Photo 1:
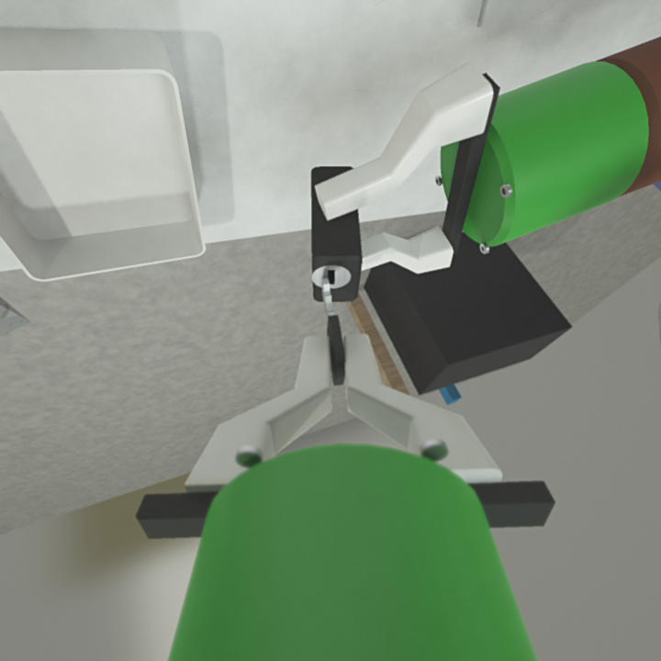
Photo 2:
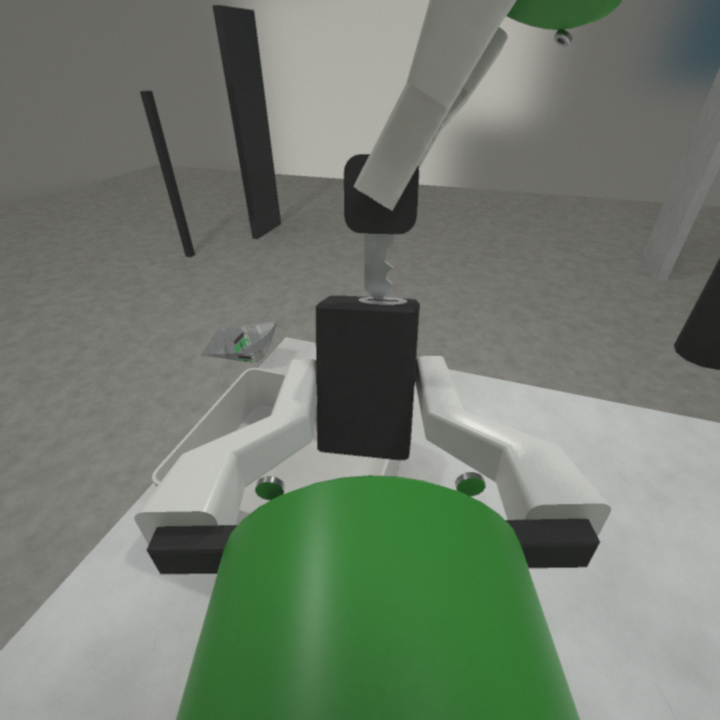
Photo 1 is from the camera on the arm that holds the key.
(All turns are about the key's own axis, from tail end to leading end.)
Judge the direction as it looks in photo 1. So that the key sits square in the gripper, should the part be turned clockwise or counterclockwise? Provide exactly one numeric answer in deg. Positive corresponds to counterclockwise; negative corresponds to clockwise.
4
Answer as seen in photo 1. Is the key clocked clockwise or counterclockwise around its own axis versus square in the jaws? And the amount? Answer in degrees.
clockwise, 4°
